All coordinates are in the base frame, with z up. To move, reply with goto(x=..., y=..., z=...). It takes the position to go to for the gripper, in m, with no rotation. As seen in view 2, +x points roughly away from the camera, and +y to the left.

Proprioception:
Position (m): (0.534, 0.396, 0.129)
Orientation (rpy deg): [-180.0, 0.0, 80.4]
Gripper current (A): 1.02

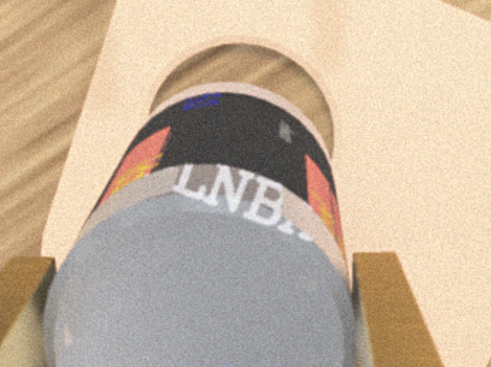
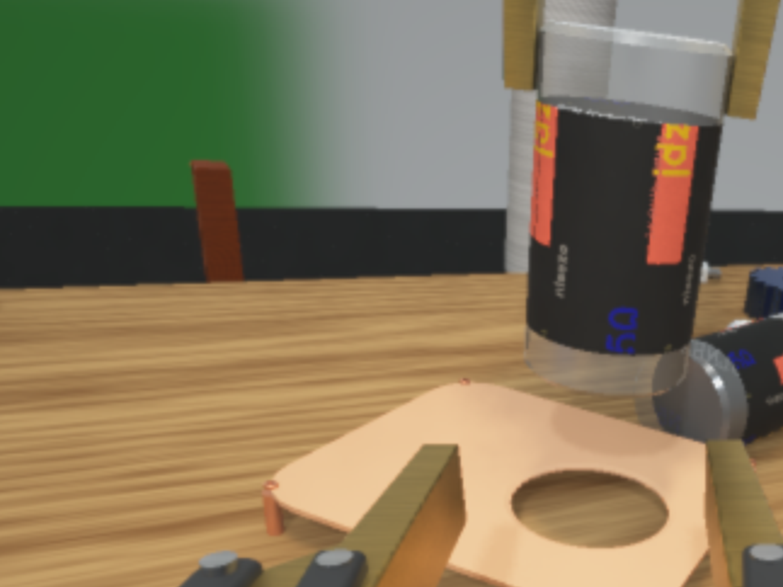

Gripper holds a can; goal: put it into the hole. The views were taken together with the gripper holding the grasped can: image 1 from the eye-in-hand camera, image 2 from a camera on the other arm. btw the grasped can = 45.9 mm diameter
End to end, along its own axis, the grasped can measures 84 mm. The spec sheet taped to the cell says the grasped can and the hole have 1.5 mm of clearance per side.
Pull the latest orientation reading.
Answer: [-180.0, 0.0, 80.4]
